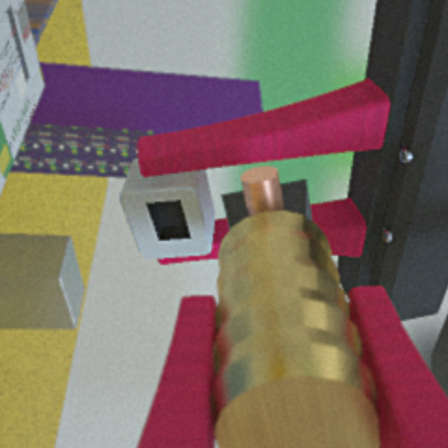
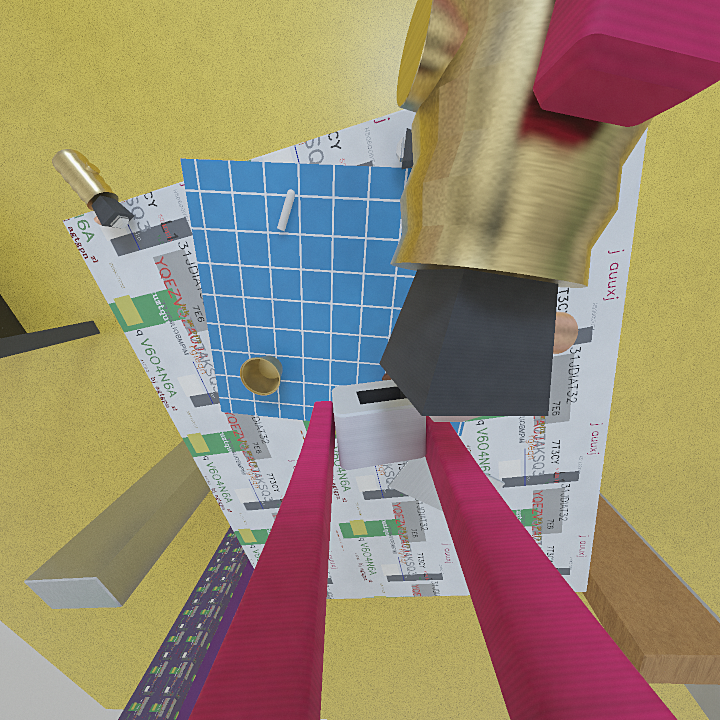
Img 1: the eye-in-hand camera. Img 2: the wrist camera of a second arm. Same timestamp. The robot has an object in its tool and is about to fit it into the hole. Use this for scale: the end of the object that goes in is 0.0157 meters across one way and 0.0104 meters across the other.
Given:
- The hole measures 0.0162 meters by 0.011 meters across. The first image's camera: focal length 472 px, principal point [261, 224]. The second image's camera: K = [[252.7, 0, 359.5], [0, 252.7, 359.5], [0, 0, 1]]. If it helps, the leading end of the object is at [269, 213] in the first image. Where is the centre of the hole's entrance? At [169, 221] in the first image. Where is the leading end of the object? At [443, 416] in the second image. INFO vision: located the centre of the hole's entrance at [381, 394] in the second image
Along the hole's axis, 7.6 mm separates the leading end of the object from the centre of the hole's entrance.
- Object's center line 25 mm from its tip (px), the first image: [275, 261]
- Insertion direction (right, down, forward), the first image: [0.00, -0.66, 0.75]
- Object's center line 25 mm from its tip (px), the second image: [474, 296]
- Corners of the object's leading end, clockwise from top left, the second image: [424, 410], [451, 411], [462, 421], [434, 422]
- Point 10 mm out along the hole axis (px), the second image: [379, 366]
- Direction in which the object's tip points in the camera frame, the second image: [-0.13, 0.94, 0.30]
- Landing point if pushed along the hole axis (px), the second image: [442, 447]
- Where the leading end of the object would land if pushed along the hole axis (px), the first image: [269, 196]
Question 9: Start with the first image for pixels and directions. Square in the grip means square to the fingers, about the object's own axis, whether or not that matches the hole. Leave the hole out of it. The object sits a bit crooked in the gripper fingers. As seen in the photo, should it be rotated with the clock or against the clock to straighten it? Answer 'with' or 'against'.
with
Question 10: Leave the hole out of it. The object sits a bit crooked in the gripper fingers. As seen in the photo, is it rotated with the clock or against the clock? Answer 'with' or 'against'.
against
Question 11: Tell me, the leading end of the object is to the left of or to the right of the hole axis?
Right
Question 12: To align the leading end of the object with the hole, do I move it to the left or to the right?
Left
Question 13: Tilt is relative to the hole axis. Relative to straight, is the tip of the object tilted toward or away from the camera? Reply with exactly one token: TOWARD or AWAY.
AWAY
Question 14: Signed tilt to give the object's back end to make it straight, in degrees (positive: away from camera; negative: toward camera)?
+12°
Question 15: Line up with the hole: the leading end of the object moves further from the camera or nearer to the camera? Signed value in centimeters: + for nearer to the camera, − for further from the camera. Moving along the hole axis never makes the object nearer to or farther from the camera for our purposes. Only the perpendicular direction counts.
-1.42
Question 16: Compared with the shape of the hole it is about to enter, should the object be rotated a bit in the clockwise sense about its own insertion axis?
Yes
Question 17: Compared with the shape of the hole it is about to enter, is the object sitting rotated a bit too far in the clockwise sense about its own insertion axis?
No
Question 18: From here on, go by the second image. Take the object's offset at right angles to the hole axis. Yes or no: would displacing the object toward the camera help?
No
